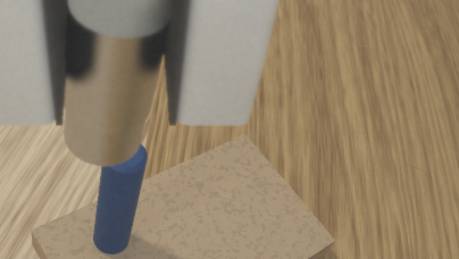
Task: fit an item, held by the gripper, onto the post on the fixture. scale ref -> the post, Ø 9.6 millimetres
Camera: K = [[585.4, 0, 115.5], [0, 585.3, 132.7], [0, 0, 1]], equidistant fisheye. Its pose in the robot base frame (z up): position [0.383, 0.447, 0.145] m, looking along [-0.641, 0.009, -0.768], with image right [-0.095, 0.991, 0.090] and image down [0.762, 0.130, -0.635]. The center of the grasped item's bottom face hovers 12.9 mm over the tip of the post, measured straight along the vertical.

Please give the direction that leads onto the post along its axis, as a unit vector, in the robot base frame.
[0.00, 0.00, -1.00]
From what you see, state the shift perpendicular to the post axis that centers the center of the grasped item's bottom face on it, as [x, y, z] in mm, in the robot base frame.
[-6.9, 5.2, 0.0]
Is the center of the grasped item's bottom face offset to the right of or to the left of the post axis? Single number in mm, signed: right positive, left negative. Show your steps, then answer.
Bottom at [102, 135], post at [125, 152]
Gap along the axis ≈ 12.9 mm
Pushed straight on, it lands at [97, 175]
Its miss has a component of 24.4 px left
Scale that way ≈ 4.79 px/mm
Offset = 24.4 / 4.79 = 5.1 mm
Final answer: -5.1
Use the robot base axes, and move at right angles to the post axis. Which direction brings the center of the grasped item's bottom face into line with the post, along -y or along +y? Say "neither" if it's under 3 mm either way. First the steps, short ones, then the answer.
Move right ≈ 5.1 mm, along [0.01, 1.00, 0.00]
Move to the far side ≈ 6.9 mm, along [-1.00, 0.01, 0.00]
y: 5.1 × 1.0 + 6.9 × 0.01 = 5.2 mm
Final answer: +y
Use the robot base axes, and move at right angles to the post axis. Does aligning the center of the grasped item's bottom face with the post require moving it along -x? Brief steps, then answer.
Move right ≈ 5.1 mm, along [0.01, 1.00, 0.00]
Move to the far side ≈ 6.9 mm, along [-1.00, 0.01, 0.00]
x: 5.1 × 0.01 + 6.9 × -1.0 = -6.8 mm
Final answer: Yes
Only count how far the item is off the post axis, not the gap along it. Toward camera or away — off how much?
6.9 mm toward the camera.
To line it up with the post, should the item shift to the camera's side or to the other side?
the other side
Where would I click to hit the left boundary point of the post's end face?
[107, 149]
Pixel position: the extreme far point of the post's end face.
[127, 138]
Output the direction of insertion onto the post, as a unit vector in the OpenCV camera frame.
[-0.09, 0.63, 0.77]
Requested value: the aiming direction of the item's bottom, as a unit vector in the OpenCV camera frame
[-0.10, 0.63, 0.77]
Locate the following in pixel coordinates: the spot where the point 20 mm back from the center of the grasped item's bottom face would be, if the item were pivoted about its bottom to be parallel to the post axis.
[111, 57]
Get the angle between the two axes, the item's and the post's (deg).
1 degree
